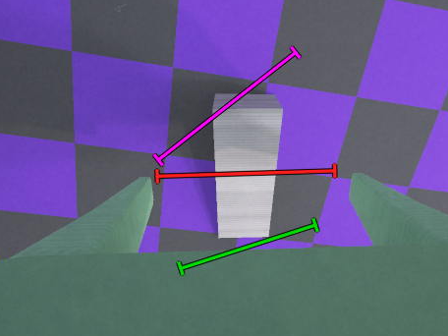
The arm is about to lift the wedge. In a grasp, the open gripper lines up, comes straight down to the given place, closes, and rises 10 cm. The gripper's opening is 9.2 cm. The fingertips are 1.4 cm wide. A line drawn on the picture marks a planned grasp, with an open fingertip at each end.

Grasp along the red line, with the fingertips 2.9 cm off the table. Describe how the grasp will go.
The fingers miss it, and close on air.
